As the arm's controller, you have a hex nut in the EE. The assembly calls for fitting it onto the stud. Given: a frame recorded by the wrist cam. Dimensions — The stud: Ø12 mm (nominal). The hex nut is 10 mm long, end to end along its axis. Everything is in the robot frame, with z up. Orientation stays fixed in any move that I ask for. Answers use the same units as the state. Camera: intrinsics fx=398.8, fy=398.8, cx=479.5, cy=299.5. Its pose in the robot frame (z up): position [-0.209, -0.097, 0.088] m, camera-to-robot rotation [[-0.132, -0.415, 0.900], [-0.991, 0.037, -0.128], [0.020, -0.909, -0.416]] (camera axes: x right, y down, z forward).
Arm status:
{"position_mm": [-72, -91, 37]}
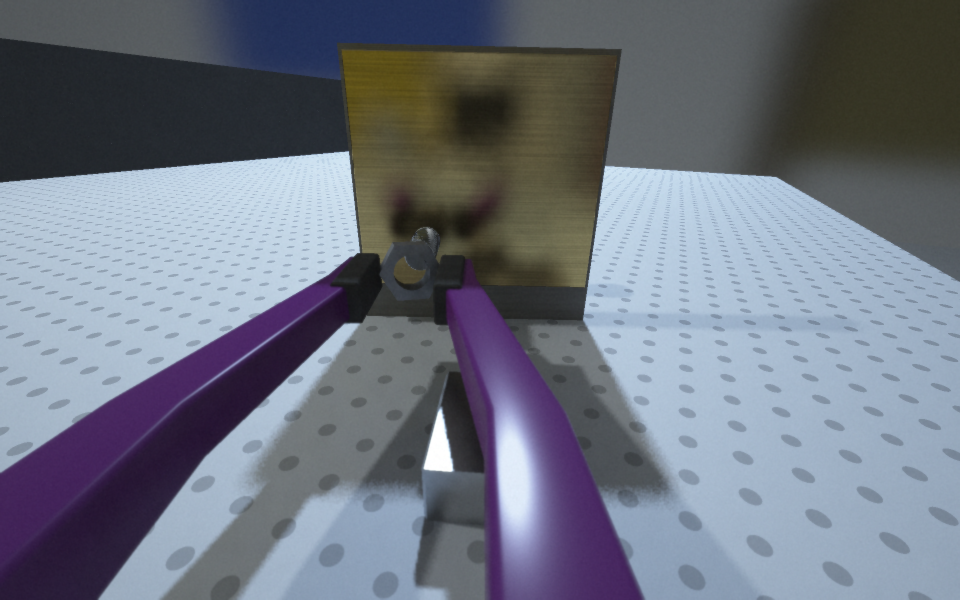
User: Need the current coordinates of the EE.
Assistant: [-72, -91, 37]
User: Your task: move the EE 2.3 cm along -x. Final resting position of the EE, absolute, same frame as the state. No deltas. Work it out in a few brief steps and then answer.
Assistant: Now at [-72, -91, 37]
Move by [-23, 0, 0]
x: -72 - 23 = -95
y: -91 + 0 = -91
z: 37 + 0 = 37
Answer: [-95, -91, 37]
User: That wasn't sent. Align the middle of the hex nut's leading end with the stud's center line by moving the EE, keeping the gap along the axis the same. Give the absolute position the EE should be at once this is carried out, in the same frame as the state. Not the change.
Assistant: [-72, -94, 40]
